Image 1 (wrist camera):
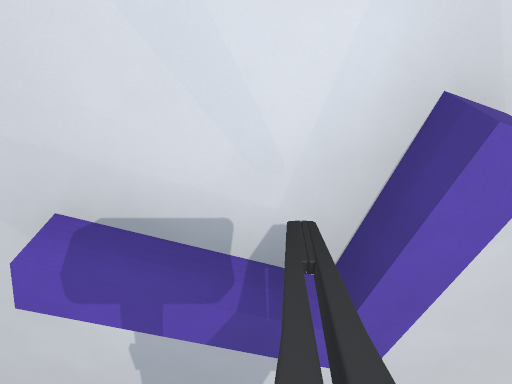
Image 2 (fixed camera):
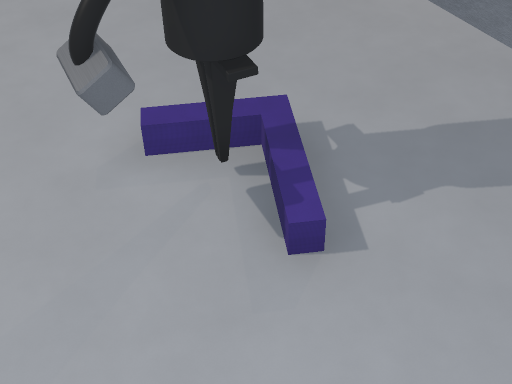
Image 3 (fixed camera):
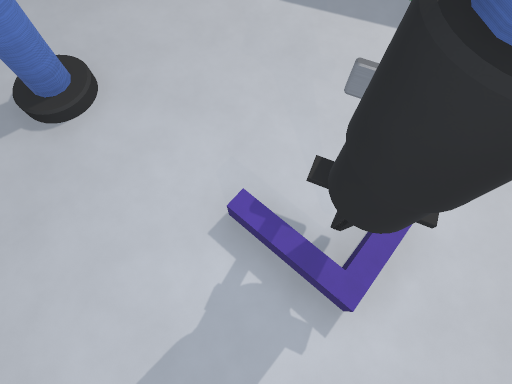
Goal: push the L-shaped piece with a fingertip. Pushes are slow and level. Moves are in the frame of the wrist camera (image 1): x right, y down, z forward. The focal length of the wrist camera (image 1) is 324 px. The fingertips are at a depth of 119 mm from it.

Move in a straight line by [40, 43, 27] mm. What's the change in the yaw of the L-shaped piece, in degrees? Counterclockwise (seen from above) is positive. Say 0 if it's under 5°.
-15

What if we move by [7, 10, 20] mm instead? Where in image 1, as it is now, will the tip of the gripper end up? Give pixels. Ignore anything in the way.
[309, 243]

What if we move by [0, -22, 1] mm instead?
[300, 166]

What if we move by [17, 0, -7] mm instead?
[351, 228]

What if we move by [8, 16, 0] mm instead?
[321, 270]

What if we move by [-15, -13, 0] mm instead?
[259, 191]
